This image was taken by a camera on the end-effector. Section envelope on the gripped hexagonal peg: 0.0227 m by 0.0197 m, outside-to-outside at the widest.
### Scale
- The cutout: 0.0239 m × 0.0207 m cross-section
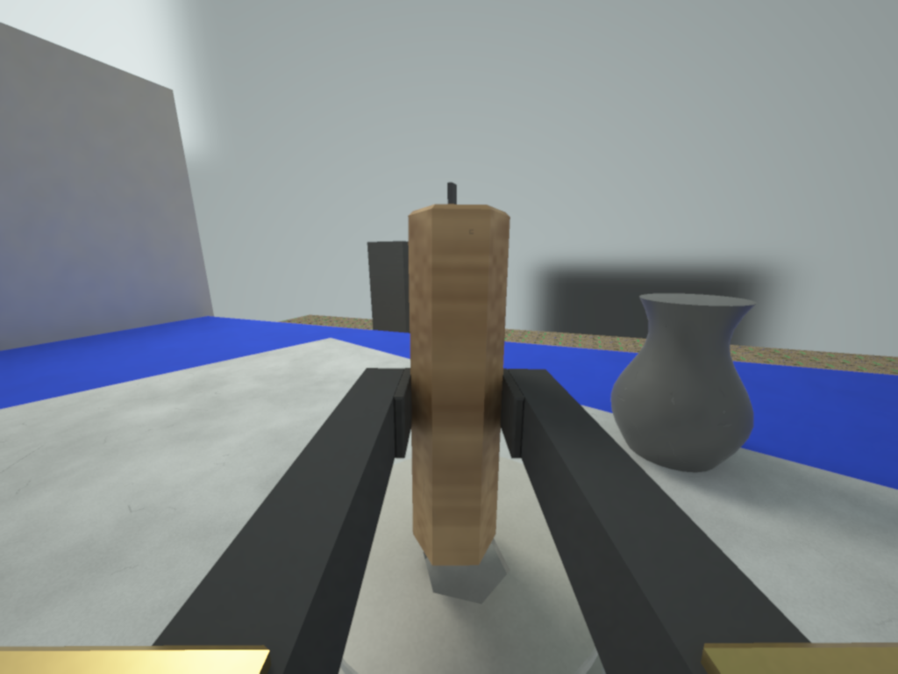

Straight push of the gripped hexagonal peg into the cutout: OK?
Not yet. Turn the gripped hexagonal peg 14° clockwise, as seen from its top. Shift the gripped hexagonal peg 2.9 mm right and 2.8 mm to the near side. Then slide it straight in.
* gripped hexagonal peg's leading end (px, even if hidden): [454, 536]
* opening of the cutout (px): [465, 560]
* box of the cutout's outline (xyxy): [424, 528, 507, 602]
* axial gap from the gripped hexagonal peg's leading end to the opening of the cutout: 5.0 mm
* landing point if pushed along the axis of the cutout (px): [454, 551]
